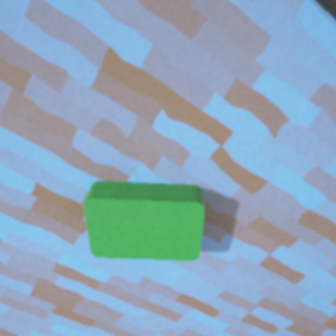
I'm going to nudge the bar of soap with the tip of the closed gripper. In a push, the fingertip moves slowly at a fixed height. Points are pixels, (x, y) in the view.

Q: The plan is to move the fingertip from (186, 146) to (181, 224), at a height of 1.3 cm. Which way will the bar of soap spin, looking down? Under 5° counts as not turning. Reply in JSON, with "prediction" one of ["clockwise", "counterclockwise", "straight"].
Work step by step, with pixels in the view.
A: In the view, it goes mostly down.
The center of mass is at (146, 222).
The push's line passes right of the center of mass.
Pushing down, right of the center of mass, turns it clockwise.
Answer: {"prediction": "clockwise"}
